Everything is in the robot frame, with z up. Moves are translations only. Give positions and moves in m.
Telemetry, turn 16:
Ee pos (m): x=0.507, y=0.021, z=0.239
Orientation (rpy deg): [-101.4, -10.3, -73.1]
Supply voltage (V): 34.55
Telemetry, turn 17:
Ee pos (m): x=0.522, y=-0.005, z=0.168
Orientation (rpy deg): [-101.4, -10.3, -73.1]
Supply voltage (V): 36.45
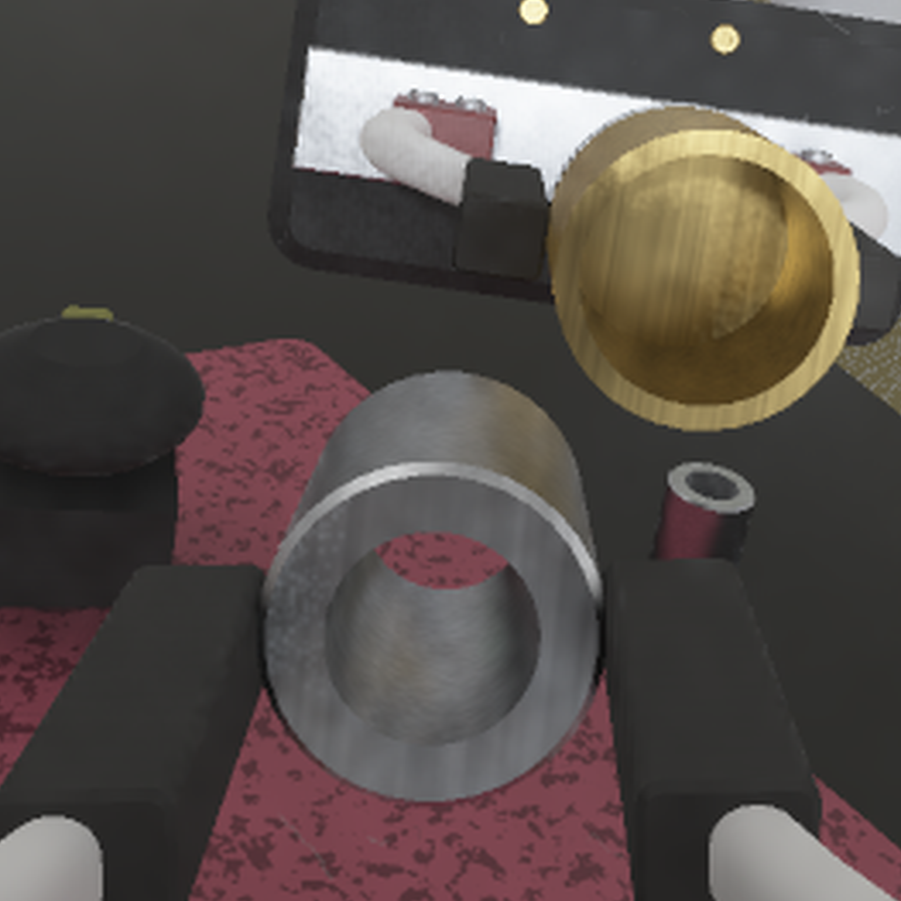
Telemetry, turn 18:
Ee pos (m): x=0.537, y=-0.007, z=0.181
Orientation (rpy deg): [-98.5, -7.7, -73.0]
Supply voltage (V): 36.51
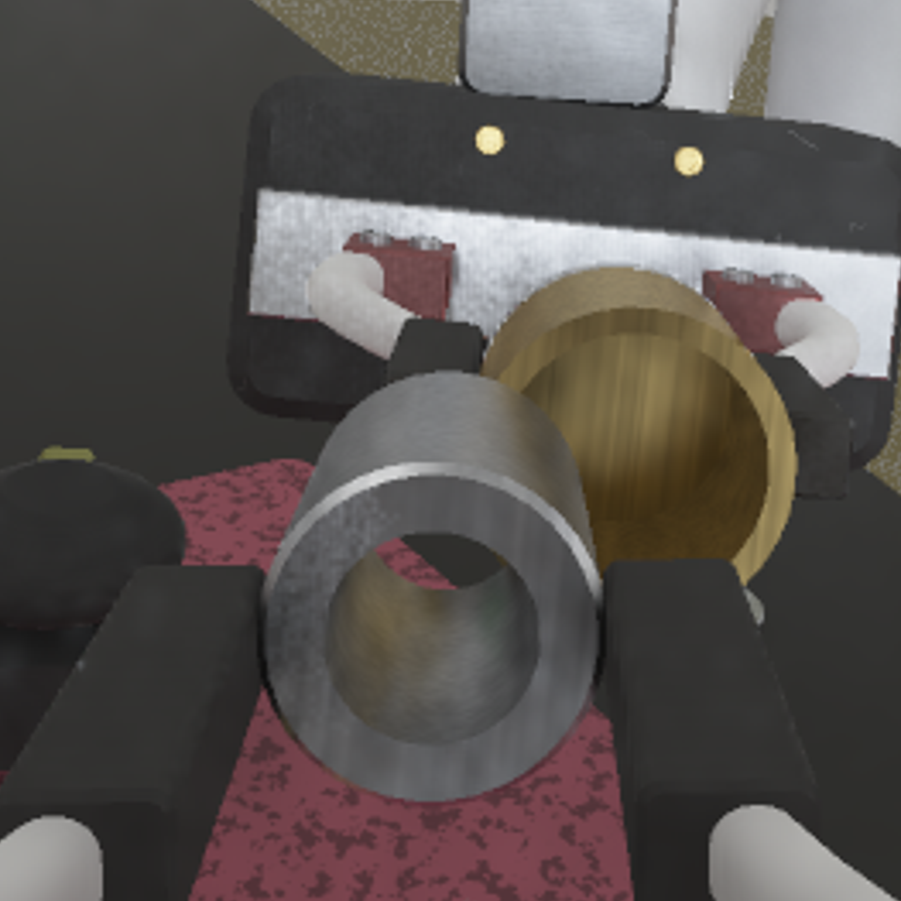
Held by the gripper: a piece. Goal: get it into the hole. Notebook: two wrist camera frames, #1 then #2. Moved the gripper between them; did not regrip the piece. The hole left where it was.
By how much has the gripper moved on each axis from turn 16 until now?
x=0.030, y=-0.028, z=-0.058
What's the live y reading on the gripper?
-0.007 m
